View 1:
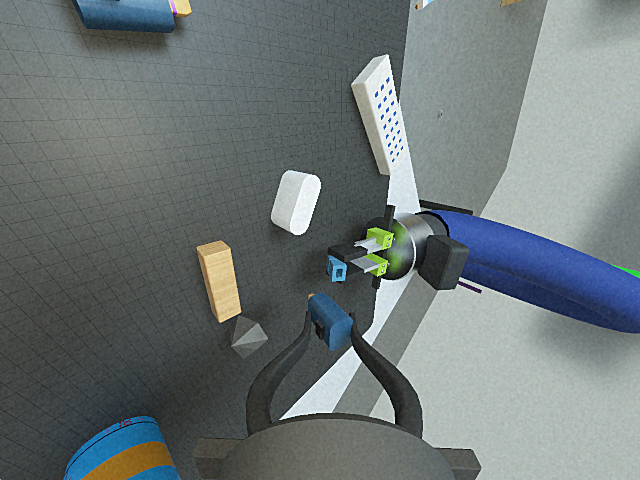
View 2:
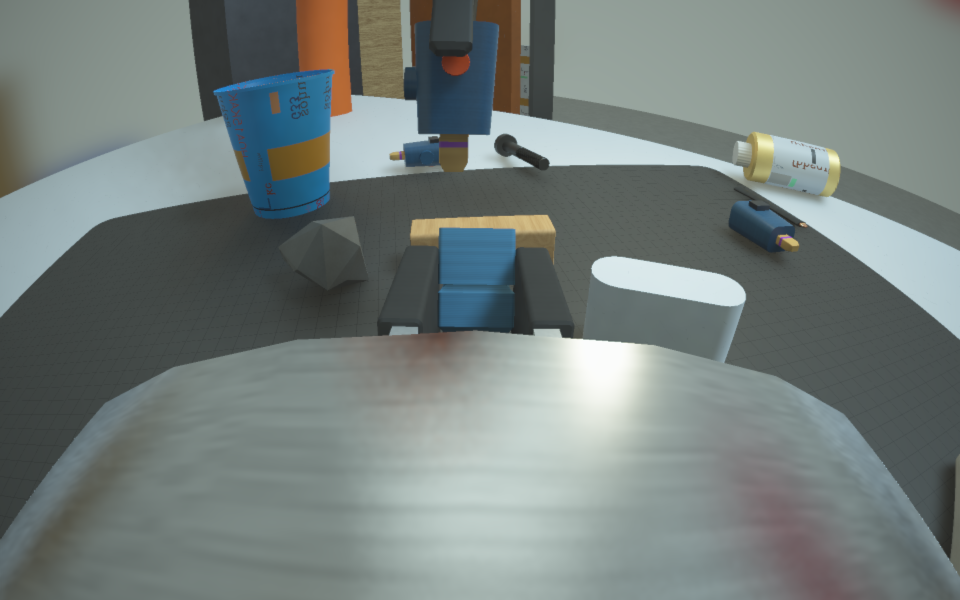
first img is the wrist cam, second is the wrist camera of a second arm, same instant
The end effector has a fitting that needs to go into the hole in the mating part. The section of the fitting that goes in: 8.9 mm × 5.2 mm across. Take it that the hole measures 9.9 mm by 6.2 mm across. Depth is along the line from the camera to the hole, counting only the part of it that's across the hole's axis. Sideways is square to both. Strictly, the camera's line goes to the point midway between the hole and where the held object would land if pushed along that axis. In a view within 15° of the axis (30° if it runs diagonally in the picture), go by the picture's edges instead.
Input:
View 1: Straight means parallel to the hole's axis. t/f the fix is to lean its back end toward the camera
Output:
true
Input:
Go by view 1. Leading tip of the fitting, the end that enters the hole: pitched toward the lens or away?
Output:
Toward the lens
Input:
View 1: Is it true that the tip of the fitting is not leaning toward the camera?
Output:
No
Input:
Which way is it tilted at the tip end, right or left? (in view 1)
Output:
left
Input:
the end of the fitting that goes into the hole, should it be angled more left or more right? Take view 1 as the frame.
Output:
right
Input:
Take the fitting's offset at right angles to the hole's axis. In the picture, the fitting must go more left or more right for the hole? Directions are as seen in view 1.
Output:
More right
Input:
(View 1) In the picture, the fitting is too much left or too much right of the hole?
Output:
Too much left
